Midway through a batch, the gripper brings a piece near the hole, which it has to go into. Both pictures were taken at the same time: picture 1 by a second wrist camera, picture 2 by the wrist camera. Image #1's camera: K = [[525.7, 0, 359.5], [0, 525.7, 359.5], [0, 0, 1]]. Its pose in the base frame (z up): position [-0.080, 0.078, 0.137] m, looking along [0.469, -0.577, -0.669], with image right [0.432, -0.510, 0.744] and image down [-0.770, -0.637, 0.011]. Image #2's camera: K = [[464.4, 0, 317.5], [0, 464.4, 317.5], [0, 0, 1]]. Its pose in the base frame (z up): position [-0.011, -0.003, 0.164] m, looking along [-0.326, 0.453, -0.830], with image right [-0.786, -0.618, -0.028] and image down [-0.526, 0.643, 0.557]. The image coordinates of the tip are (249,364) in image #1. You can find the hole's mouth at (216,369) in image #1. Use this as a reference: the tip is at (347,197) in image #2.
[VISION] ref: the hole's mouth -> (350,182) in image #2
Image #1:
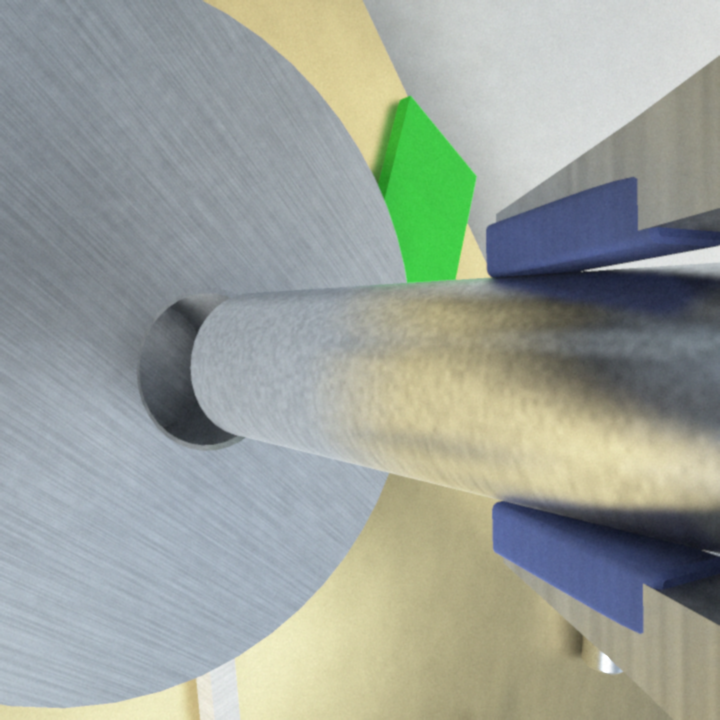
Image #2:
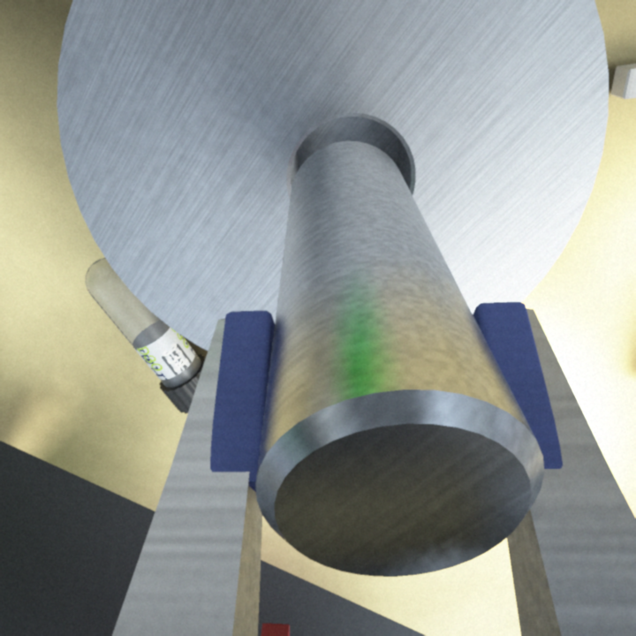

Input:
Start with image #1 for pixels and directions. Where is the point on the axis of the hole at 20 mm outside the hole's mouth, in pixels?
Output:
(273,371)
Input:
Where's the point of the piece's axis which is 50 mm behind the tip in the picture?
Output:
(459,382)
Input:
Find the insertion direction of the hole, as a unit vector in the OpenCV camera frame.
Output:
[-0.74, -0.01, 0.67]
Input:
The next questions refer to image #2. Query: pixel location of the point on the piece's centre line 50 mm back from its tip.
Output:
(364,301)
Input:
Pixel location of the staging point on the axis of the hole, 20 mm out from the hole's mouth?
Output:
(353,207)
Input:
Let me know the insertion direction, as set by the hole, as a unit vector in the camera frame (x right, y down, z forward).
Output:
[0.03, -0.56, 0.83]
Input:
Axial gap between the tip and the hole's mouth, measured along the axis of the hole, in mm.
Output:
12.5 mm
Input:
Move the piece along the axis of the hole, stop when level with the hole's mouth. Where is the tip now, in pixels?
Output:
(346,182)
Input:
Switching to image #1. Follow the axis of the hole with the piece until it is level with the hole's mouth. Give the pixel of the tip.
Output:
(216,363)
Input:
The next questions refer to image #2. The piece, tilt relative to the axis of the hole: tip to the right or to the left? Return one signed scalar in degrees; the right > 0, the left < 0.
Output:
-2
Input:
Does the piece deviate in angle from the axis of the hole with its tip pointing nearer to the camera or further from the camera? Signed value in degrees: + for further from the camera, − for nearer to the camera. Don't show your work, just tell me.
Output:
-1
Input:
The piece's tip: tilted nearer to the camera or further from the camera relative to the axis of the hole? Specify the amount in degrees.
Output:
nearer, 1°
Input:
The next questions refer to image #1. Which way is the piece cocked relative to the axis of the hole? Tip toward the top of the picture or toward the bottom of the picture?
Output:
up
